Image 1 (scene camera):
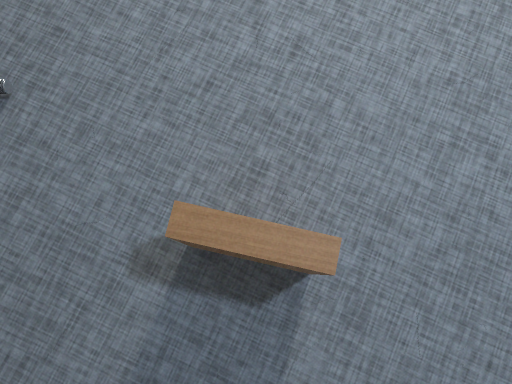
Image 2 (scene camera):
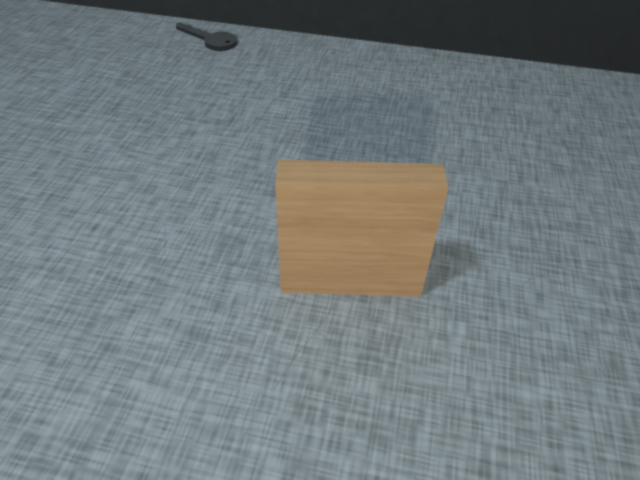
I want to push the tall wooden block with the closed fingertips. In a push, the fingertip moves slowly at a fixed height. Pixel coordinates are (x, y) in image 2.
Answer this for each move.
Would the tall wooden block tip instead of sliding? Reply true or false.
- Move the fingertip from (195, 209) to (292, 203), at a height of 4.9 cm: false
